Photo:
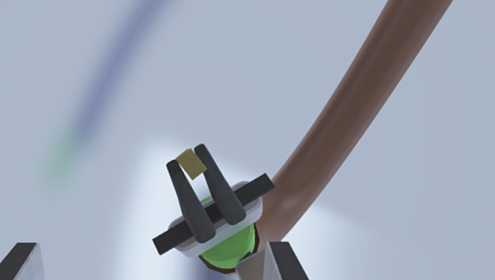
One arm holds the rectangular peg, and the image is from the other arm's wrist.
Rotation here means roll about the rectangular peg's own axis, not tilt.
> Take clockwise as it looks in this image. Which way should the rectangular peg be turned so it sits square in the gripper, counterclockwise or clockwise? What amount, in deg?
9 degrees clockwise
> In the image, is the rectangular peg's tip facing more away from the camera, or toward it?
Toward
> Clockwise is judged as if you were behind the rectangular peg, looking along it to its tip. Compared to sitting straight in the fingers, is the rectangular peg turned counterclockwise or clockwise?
Clockwise
